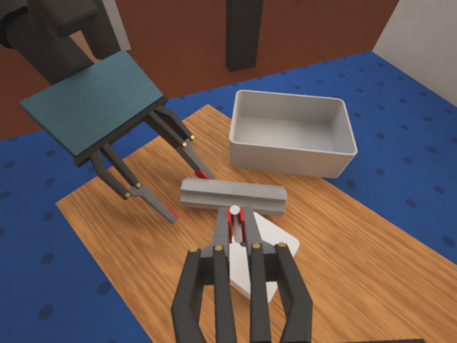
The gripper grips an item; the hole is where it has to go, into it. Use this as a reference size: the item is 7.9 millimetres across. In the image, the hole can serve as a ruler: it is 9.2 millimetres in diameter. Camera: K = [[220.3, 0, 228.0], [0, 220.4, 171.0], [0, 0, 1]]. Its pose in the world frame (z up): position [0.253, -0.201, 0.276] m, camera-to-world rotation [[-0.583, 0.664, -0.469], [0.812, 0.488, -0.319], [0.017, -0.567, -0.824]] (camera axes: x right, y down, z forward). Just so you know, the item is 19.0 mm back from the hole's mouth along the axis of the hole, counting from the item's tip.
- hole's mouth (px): (243, 242)
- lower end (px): (238, 239)
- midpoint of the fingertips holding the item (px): (235, 217)
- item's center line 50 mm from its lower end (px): (235, 214)
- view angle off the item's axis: 22.6°
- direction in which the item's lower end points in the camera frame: [0.08, 0.64, 0.77]
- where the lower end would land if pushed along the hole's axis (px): (237, 244)

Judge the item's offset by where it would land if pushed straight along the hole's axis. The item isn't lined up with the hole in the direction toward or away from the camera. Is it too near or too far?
Too near

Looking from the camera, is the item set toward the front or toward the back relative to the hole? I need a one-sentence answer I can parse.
It is set toward the front.

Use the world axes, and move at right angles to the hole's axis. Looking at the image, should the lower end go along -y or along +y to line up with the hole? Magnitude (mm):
+y, 4.2 mm

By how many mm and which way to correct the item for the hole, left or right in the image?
6.1 mm right

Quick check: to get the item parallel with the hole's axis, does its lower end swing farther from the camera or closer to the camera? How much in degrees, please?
farther, 3.7°

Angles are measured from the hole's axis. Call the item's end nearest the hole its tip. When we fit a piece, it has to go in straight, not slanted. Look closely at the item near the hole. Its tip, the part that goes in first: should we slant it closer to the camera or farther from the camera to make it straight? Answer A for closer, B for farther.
B

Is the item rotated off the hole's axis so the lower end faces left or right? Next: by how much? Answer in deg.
right, 6.6°

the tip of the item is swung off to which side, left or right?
right

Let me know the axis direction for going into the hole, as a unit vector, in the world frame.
[0.00, 0.00, -1.00]

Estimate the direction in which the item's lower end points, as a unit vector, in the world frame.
[0.02, 0.13, -0.99]
